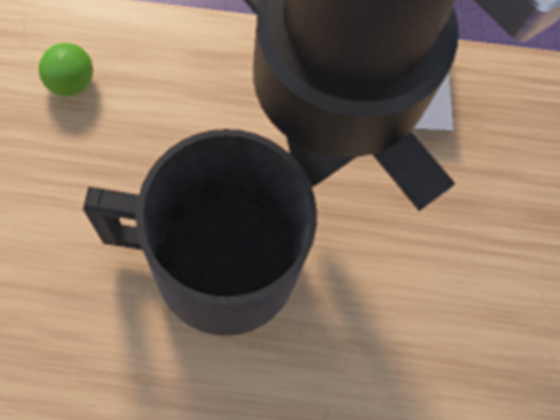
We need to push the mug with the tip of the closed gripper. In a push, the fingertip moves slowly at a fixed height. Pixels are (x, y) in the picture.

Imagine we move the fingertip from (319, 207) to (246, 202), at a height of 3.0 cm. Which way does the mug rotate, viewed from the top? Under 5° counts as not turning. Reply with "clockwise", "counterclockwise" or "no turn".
counterclockwise

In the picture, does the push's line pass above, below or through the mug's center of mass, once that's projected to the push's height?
Above it

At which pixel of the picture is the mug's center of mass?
(215, 241)

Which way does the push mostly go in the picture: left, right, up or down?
left
